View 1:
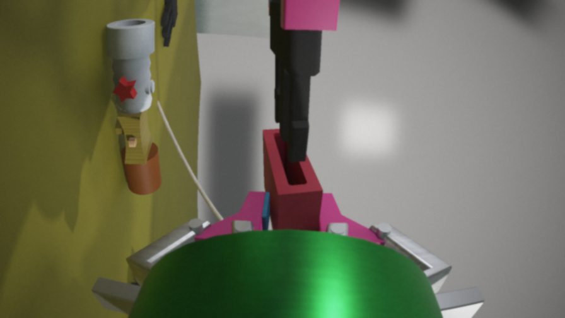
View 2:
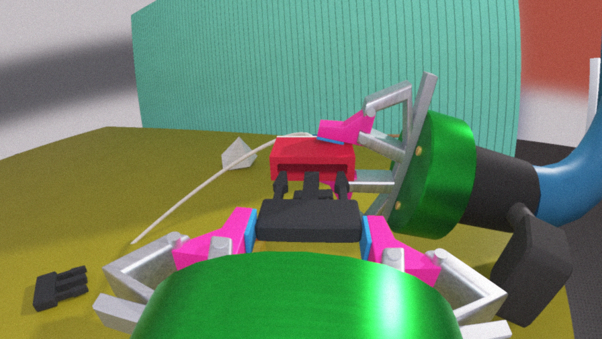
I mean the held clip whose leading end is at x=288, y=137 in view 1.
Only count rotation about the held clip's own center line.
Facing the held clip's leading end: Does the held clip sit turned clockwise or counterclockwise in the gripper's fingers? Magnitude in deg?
Clockwise, 4°
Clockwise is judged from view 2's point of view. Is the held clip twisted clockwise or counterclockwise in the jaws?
Counterclockwise
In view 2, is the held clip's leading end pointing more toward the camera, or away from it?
Away
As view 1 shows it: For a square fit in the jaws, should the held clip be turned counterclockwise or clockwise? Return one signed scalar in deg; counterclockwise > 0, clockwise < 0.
-4
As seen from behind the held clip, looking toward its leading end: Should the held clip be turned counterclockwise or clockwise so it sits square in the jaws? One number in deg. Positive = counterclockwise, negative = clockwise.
-4
